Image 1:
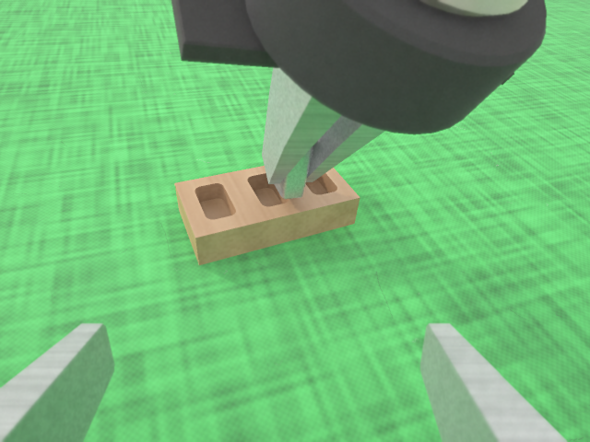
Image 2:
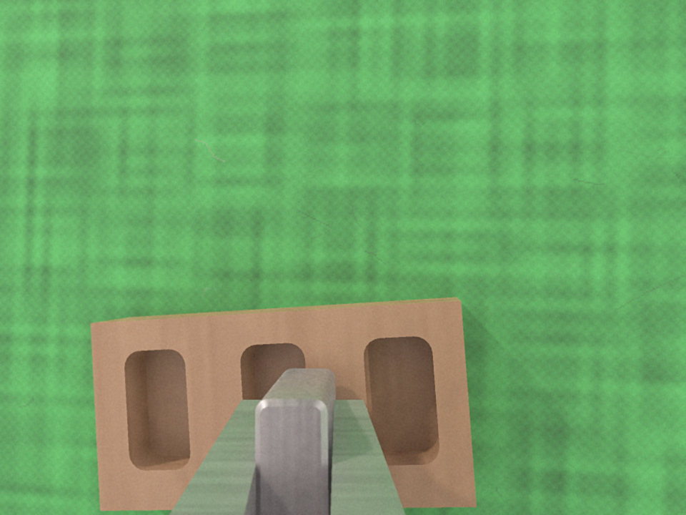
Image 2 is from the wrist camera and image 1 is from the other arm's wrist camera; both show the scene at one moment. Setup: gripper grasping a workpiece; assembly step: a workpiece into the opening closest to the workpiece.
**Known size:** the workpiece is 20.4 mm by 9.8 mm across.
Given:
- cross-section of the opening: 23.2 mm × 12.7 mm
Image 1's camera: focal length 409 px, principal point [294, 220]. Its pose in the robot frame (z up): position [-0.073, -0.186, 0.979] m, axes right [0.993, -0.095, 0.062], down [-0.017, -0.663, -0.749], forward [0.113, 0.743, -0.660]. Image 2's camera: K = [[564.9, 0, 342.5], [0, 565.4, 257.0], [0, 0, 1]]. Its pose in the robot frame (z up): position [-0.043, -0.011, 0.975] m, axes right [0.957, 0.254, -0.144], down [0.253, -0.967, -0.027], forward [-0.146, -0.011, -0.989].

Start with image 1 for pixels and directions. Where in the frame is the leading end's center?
[284, 185]

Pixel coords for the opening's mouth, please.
[267, 189]

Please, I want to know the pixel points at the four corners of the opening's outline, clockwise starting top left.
[245, 177], [271, 172], [291, 201], [263, 208]

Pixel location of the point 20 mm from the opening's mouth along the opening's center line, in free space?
[268, 149]

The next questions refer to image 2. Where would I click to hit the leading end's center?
[309, 423]

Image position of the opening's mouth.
[275, 405]

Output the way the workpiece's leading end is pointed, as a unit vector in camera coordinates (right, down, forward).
[0.03, 0.04, 1.00]

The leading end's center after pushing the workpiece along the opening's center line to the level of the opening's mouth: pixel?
[311, 420]

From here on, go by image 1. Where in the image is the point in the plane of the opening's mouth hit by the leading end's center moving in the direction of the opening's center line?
[284, 189]

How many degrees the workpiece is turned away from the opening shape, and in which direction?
3° clockwise

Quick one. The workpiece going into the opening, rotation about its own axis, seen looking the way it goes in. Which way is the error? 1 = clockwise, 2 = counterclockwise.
1

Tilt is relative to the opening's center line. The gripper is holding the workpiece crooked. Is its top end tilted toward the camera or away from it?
away

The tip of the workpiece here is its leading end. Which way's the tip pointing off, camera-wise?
Toward the camera.

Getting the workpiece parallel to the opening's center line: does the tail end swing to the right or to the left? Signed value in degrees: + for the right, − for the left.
-6

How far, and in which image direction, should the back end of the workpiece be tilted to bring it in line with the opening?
6° to the left

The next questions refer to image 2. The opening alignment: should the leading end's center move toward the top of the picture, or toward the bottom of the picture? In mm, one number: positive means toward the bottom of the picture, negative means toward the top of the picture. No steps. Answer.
-2.6
